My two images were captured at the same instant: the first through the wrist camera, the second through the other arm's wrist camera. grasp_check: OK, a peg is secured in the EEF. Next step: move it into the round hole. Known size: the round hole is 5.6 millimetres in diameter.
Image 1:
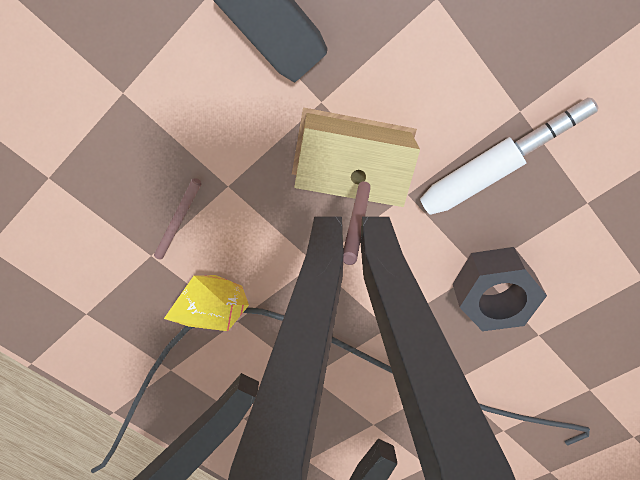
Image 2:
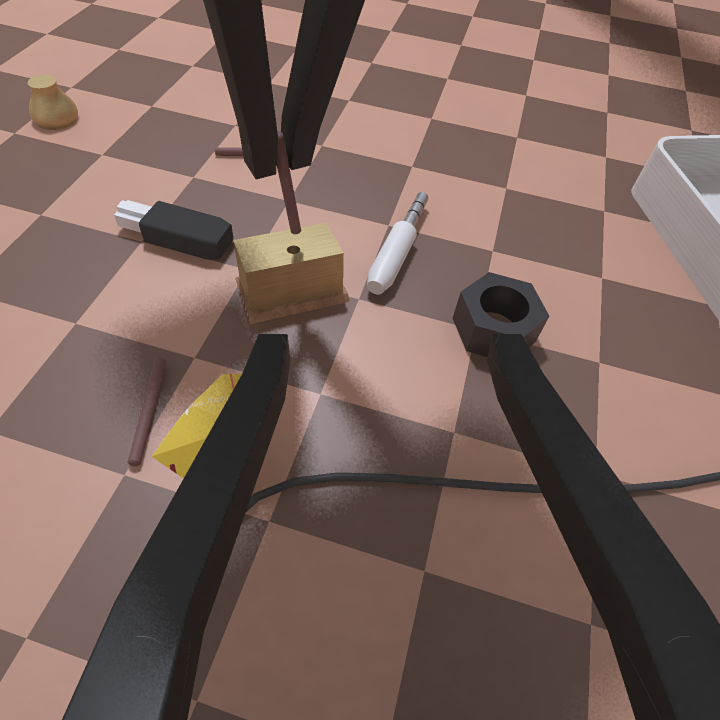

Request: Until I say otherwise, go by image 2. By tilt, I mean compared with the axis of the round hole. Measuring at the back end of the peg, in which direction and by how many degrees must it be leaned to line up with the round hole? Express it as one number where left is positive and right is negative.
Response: -6°

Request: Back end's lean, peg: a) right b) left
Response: b

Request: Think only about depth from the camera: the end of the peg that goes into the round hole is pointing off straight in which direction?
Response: Away from the camera
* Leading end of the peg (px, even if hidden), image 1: (364, 186)
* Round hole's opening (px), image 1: (358, 177)
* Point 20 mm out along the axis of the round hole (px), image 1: (361, 199)
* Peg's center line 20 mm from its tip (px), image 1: (358, 214)
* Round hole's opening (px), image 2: (293, 249)
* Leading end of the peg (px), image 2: (296, 231)
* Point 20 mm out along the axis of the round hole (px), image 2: (290, 207)
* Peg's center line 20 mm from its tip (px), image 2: (288, 192)
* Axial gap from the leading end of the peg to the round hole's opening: 8.5 mm
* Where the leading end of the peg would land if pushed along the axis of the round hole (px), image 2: (297, 248)
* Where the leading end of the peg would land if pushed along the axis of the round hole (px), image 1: (362, 177)

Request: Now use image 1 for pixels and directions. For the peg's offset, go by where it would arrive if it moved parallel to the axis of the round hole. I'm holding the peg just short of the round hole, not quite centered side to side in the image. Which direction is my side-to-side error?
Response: Rightward.

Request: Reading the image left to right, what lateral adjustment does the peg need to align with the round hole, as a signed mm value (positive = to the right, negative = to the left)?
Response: -1.6 mm

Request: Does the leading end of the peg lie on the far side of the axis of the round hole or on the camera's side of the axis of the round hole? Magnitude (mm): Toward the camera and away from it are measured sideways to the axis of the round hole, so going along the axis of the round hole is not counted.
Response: 0.4 mm to the far side

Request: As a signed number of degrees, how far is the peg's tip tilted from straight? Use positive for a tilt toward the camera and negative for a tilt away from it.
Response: +3°
